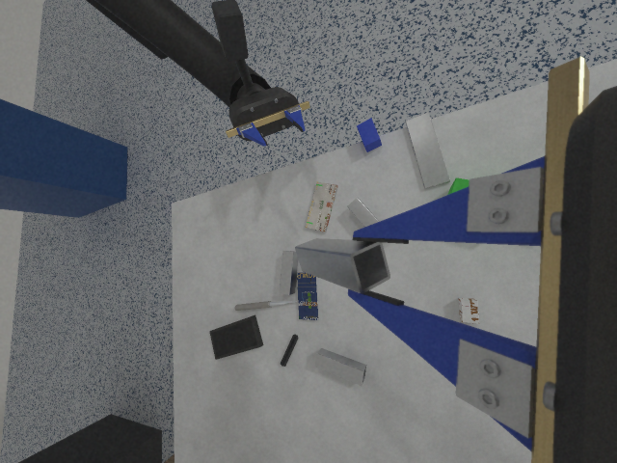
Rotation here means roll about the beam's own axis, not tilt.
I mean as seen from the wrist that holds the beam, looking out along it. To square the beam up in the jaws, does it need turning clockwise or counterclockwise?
Clockwise
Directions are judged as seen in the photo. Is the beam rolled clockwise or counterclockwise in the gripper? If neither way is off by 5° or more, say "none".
Counterclockwise
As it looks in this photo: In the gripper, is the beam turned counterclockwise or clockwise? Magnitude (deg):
Counterclockwise, 25°
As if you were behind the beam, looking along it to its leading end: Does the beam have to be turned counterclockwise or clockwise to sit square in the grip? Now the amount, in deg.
Clockwise, 25°
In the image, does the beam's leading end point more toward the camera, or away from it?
Away
